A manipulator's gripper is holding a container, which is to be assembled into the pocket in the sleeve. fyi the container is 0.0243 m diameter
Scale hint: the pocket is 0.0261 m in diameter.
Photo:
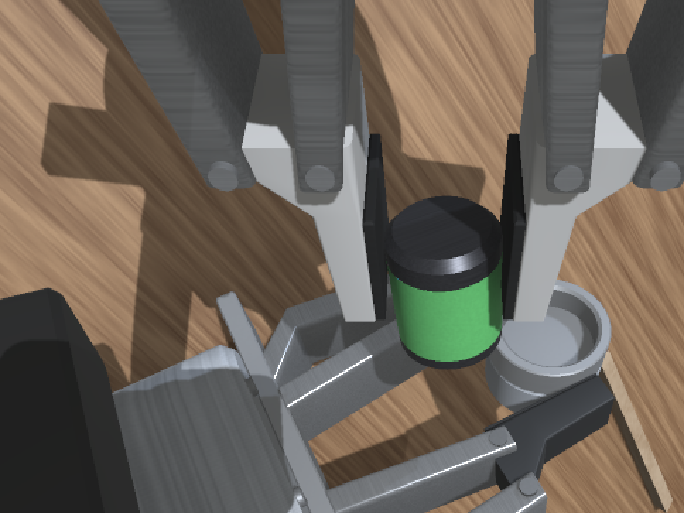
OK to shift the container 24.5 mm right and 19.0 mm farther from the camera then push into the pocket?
No. Tilt the container's tail end 5 deg right and 7 deg closer to the camera, pivoting on its leading end. Then make that move, and slide it straight in.
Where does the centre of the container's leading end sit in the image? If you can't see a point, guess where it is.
(450, 336)
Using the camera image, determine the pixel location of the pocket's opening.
(550, 324)
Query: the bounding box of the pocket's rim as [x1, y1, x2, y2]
[502, 287, 598, 364]
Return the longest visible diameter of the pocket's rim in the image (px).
98 px
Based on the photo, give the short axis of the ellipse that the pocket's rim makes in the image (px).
77 px
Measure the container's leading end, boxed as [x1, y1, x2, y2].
[408, 307, 493, 368]
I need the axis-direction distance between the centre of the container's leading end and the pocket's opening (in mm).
15.1 mm
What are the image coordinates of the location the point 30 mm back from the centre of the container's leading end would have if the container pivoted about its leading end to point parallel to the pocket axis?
(452, 246)
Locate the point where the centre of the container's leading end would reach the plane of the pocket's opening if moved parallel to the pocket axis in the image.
(450, 372)
